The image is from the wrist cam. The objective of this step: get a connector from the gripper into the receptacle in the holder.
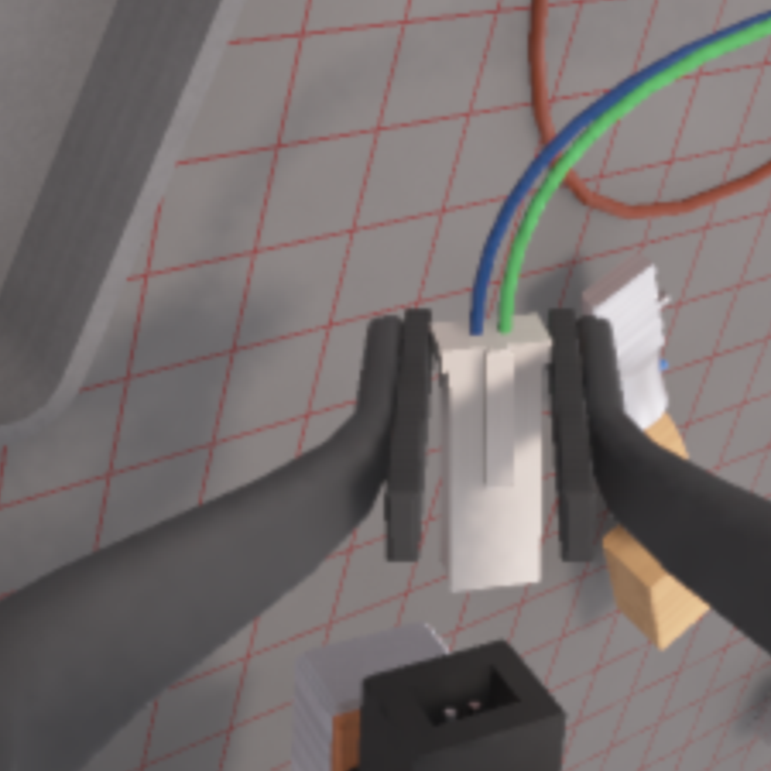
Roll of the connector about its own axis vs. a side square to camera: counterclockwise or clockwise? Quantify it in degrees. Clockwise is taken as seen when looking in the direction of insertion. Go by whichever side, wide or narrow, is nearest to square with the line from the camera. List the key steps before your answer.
Across its tip, its midline runs from (446, 578) to (533, 567)
Square to the camera, that would run from (445, 573) to (534, 573)
So it's rolled about 12° counterclockwise
Final answer: counterclockwise, 12°
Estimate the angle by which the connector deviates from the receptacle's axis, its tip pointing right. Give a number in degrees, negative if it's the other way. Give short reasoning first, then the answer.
Tip at (490, 573)
20 mm back along its center line: (490, 371)
If it were straight, that would be at (505, 373)
The difference has a component of 15.6 px left
At about 11.63 px/mm, that's 15.6 / 11.63 = 1.3 mm
Its rear end leans asin(1.3 / 20) = 4° that way, so its tip points right
Final answer: 4
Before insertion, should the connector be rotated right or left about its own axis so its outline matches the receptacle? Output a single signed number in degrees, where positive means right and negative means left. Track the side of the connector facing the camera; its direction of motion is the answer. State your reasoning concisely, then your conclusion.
Across its tip, its midline runs from (446, 578) to (533, 567)
Matched to the receptacle, that would run from (450, 585) to (529, 561)
So it's rolled about 16° left
Final answer: 16
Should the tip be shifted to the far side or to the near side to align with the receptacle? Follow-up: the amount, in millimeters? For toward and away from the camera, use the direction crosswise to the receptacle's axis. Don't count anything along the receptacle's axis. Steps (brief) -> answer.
Tip at (490, 573), receptacle at (463, 694)
Gap along the axis ≈ 11.1 mm
Pushed straight in, it lands at (482, 677)
Its miss has a component of 18.4 px to the far side
Scale that way ≈ 7.14 px/mm
Offset = 18.4 / 7.14 = 2.6 mm
Final answer: near side, 2.6 mm
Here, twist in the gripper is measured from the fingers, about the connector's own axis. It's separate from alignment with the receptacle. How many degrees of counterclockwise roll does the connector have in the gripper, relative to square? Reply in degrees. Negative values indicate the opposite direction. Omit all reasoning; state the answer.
12
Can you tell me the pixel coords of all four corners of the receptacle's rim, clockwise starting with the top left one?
(406, 687), (491, 663), (521, 701), (434, 726)
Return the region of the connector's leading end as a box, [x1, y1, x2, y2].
[441, 552, 540, 594]
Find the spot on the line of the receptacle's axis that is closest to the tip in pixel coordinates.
(471, 588)
